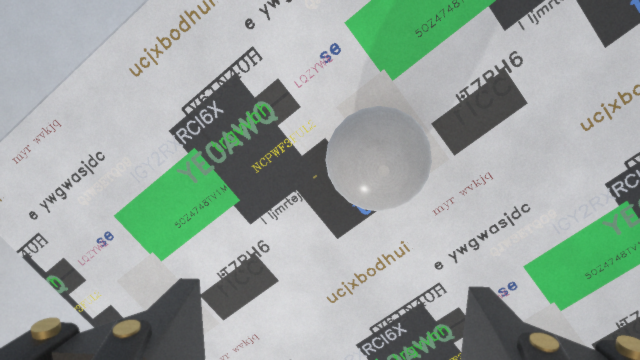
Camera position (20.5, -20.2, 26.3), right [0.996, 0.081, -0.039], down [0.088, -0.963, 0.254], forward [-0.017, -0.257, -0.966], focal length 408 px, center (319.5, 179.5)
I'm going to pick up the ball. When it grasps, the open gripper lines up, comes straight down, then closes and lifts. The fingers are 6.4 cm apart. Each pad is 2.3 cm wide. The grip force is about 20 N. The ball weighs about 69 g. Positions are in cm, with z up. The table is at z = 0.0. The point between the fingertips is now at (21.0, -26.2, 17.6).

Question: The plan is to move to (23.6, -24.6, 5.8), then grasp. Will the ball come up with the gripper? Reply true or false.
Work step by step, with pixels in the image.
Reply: Open fingertips: (325, 165) and (450, 167)
Their height above the table: 5.8 cm
Way in: clear.
The fingers overlap it by 0.2 cm from their tips.
They meet a corner or a slope.
That's too steep for friction to hold.
Answer: false
